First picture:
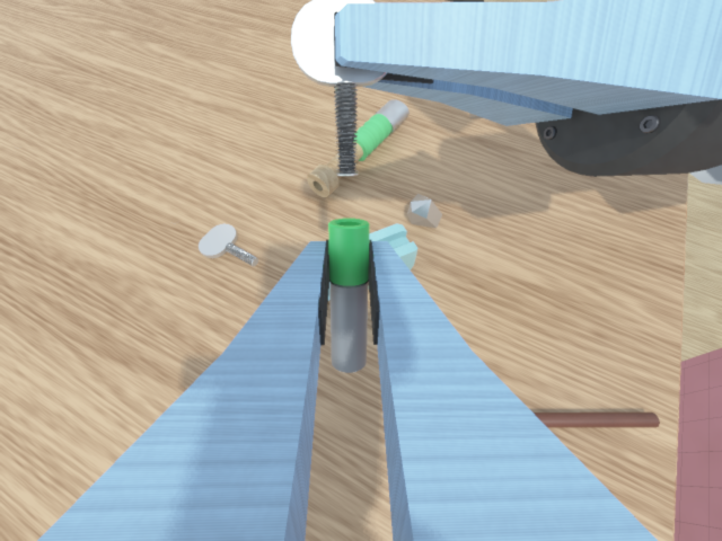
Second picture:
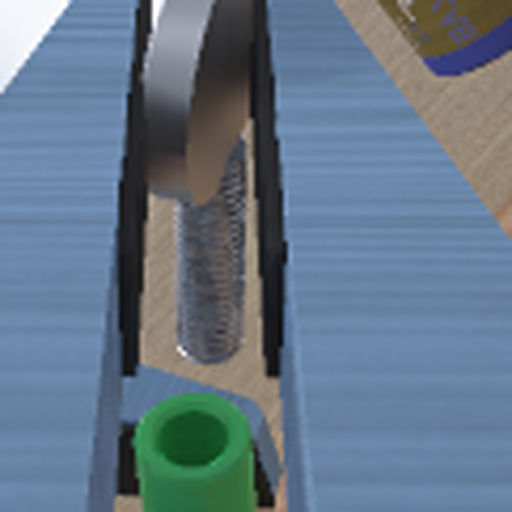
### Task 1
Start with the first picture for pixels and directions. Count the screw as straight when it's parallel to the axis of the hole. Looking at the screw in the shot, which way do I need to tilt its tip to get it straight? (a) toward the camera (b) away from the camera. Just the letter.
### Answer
b
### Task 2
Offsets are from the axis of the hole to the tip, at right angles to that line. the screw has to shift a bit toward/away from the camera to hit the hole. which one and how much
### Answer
toward, 2.3 mm
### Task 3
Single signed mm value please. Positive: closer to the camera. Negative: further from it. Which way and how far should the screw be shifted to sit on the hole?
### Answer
2.3
